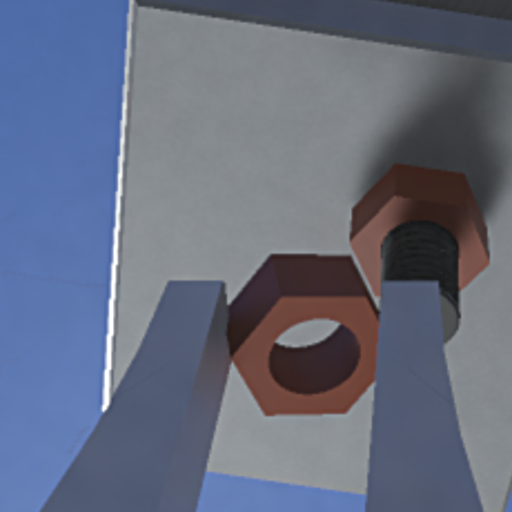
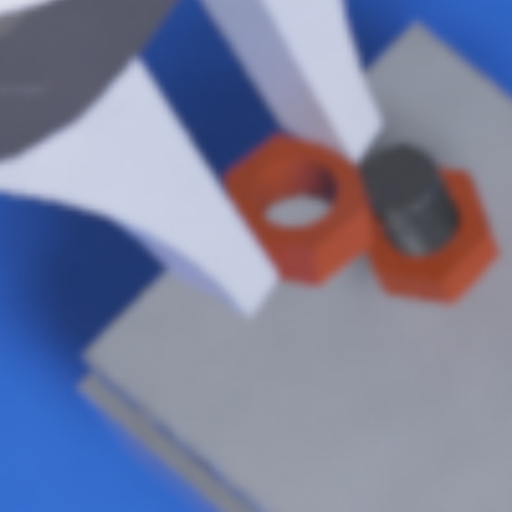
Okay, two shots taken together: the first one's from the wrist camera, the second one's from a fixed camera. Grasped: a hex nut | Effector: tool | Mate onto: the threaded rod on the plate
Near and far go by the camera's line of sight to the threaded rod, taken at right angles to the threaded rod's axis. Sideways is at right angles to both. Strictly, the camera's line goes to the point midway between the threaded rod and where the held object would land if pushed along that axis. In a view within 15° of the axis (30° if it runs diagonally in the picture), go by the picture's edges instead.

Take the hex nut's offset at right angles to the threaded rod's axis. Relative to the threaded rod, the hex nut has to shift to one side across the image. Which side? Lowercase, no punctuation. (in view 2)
right
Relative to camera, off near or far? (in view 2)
Near
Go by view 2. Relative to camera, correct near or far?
Far
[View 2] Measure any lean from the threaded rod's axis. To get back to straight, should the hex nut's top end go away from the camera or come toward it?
Toward
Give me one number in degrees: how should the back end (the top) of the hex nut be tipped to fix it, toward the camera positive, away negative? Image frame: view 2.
+8°
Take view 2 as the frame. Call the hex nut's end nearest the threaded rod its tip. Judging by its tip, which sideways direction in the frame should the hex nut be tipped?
Right
